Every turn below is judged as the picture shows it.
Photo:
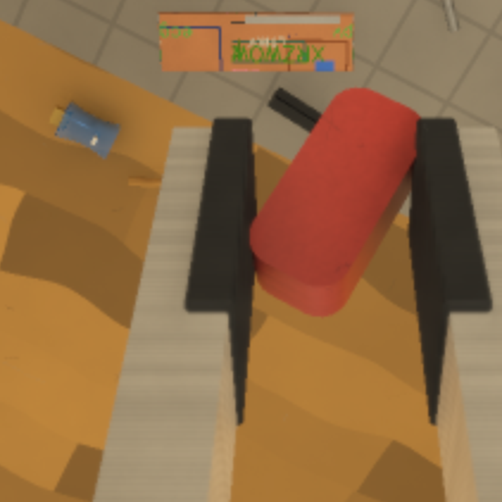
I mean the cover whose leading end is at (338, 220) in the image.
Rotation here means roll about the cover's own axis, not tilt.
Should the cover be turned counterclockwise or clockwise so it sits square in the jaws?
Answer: Counterclockwise
